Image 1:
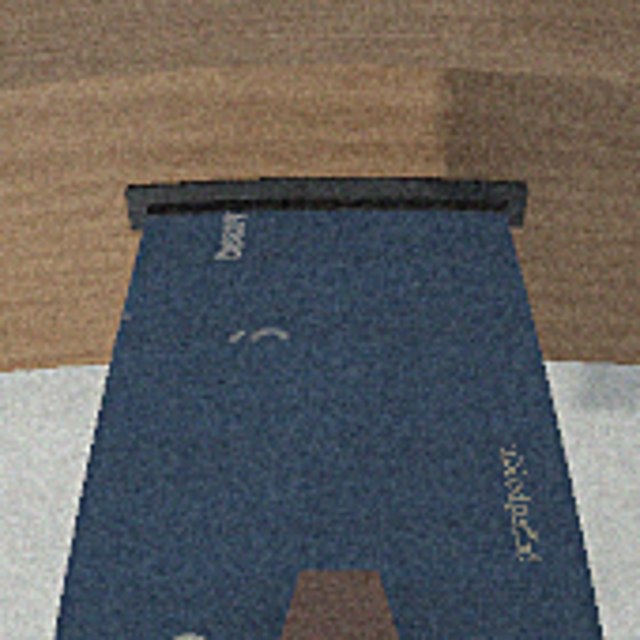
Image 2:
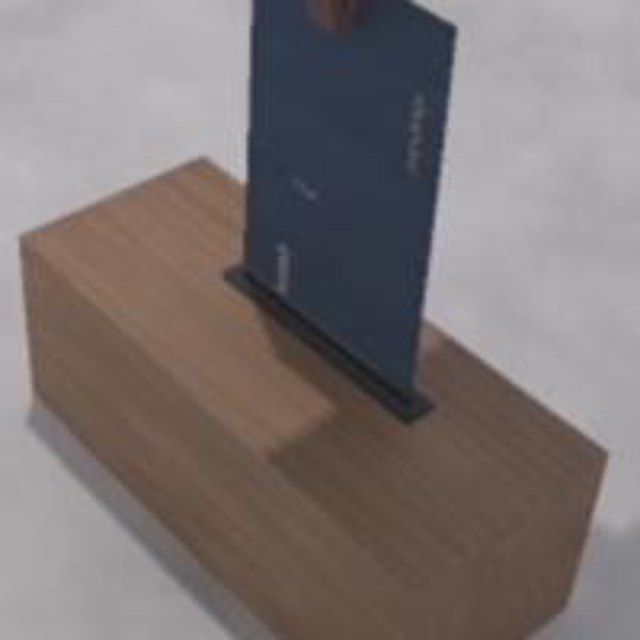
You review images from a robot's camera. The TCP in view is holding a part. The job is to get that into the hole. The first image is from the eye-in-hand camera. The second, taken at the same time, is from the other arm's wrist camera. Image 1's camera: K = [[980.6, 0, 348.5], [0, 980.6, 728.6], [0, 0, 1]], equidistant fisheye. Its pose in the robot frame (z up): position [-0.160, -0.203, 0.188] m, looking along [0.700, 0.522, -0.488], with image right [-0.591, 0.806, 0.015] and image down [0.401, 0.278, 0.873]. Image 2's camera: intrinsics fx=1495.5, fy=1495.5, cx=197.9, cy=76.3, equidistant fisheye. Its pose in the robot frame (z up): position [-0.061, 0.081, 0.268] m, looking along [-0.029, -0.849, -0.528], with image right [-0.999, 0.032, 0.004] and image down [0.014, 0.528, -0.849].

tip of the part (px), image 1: (325, 212)
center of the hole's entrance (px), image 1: (326, 202)
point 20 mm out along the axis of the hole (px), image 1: (326, 273)
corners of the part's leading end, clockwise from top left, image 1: (155, 216), (496, 213), (496, 218), (156, 221)
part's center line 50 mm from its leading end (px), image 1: (326, 434)
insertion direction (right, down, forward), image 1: [-0.02, -0.87, 0.49]
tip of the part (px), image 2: (324, 325)
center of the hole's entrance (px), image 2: (323, 335)
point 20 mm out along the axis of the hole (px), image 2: (328, 263)
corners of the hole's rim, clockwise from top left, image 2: (240, 274), (247, 270), (414, 402), (407, 406)
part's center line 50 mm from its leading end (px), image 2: (338, 131)
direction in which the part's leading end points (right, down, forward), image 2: [-0.01, 0.85, 0.53]
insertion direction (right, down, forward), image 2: [0.00, 0.85, 0.53]
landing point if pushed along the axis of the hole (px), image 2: (323, 335)
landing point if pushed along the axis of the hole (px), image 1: (325, 202)
